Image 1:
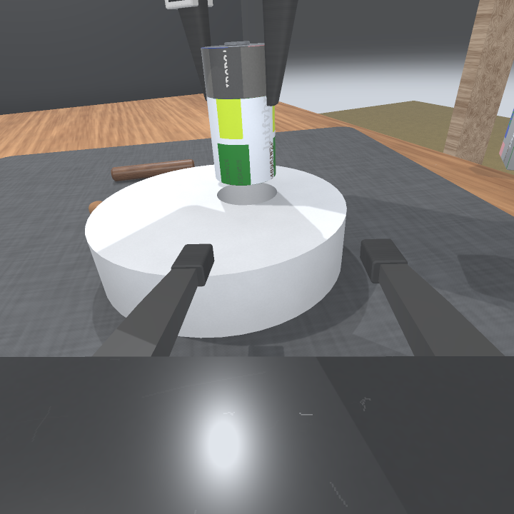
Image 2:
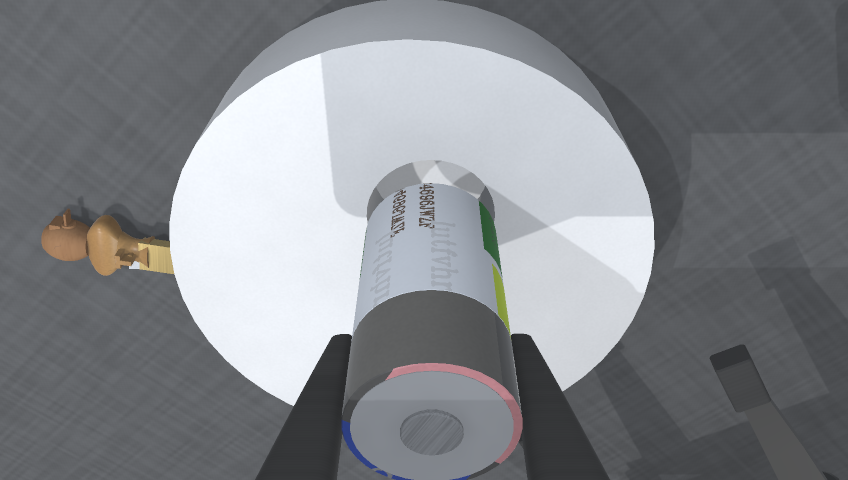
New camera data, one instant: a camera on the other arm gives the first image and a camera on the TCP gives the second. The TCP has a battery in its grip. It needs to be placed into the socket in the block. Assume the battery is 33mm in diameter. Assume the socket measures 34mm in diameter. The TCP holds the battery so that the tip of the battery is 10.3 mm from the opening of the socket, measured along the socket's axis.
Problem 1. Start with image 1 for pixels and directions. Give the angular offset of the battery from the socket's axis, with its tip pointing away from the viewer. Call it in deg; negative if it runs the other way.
0.0
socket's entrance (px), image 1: (247, 192)
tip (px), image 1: (245, 174)
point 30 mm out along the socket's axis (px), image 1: (243, 138)
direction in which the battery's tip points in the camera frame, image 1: [0.05, 0.84, 0.54]
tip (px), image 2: (430, 238)
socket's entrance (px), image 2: (430, 216)
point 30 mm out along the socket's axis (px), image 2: (431, 287)
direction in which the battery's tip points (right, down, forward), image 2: [0.01, -0.57, 0.82]
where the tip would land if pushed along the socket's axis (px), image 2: (430, 216)
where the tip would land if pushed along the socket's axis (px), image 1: (247, 192)
